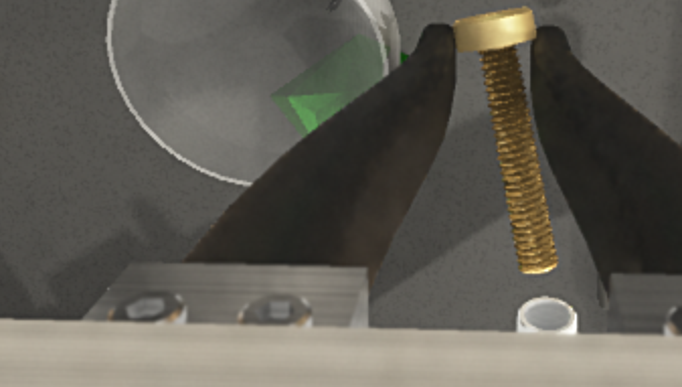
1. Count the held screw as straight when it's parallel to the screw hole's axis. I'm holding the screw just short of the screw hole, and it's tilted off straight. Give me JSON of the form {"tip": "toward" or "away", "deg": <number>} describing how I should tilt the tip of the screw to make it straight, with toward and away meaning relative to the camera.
{"tip": "away", "deg": 15}
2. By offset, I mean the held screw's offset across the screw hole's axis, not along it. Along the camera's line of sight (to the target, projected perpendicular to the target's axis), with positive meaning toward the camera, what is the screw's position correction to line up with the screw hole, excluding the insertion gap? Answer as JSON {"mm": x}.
{"mm": 1.8}
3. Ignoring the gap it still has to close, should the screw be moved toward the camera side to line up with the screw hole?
Yes
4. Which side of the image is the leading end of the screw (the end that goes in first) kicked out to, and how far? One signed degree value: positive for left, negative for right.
-13°
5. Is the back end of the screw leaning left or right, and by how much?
Left, 13°
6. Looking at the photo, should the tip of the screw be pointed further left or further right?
It should be pointed further left.
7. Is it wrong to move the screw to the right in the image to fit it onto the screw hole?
No
